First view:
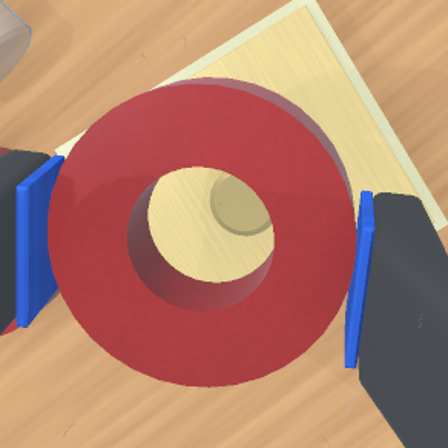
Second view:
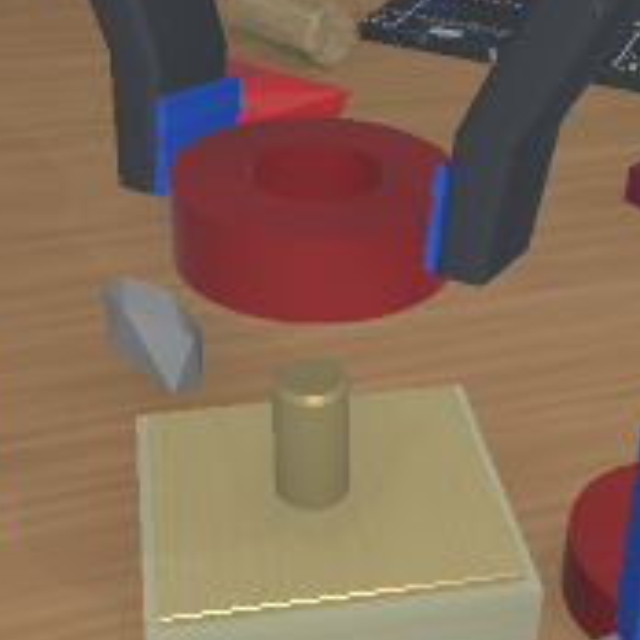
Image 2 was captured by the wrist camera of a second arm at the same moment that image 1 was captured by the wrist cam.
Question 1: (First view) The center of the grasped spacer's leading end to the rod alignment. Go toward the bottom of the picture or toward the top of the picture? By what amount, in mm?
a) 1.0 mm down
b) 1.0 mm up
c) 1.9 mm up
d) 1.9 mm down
d

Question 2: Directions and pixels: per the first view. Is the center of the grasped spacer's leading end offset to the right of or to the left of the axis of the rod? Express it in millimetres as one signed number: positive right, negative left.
-2.0

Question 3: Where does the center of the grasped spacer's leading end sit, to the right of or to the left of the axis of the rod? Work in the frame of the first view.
Left
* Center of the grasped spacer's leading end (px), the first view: x=214, y=218
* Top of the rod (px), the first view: x=244, y=202
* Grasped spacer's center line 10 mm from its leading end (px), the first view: x=204, y=233
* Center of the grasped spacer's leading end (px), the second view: x=315, y=251
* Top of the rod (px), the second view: x=310, y=376
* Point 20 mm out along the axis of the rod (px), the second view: x=309, y=277
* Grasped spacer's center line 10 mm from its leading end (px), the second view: x=316, y=194
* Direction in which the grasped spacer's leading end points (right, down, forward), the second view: [-0.06, 0.83, 0.55]
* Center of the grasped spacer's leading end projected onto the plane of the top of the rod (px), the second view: x=316, y=384
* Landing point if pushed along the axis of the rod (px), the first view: x=234, y=191

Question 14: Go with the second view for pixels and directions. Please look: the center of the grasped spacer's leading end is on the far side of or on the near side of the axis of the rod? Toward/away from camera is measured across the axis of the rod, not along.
Near side

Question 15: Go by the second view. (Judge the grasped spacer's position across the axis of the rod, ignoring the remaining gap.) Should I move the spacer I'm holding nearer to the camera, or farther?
I should move it farther.

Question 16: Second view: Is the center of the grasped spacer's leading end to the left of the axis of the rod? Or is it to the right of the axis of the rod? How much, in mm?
1.0 mm right
